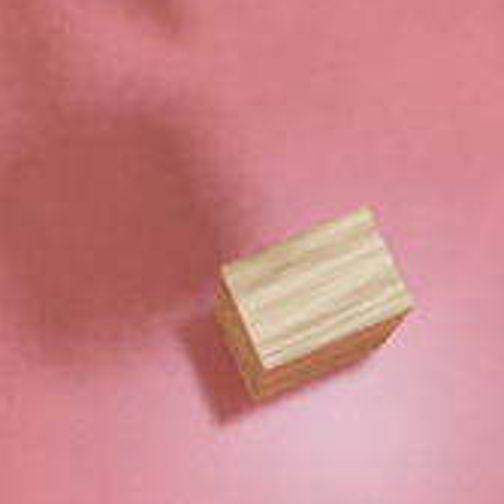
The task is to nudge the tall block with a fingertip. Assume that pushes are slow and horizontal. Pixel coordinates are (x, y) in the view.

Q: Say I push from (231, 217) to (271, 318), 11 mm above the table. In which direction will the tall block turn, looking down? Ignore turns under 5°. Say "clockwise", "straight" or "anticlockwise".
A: anticlockwise
